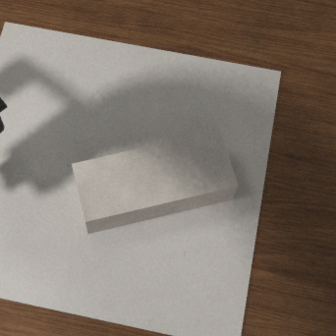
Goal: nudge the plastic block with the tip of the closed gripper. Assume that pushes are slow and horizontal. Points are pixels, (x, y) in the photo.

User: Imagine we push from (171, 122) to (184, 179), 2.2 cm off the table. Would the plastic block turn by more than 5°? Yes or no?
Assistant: Yes
